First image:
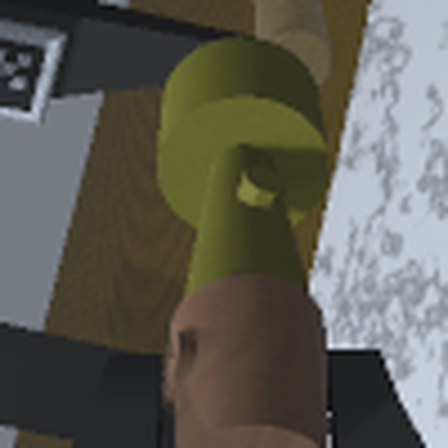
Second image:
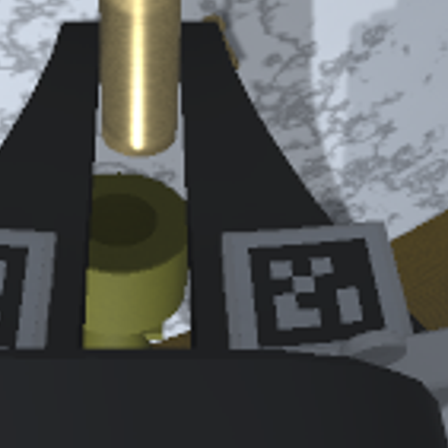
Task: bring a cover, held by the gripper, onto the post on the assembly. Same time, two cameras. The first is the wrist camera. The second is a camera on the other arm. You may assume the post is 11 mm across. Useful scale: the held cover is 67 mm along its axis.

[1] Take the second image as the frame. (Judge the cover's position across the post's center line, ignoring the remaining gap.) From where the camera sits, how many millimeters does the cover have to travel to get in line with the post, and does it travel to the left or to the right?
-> 3 mm, to the right
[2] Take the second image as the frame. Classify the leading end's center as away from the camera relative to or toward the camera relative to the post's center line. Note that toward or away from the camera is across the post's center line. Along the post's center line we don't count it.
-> Toward
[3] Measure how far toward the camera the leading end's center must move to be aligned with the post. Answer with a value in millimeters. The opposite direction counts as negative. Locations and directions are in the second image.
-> -8
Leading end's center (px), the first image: (241, 105)
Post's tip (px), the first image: (295, 66)
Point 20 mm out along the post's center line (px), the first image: (304, 135)
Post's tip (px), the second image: (139, 136)
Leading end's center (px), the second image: (118, 219)
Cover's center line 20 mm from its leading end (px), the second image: (117, 295)
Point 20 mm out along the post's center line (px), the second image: (138, 224)
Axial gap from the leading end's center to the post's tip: 11 mm
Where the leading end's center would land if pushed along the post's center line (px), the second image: (118, 170)
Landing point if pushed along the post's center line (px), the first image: (240, 70)
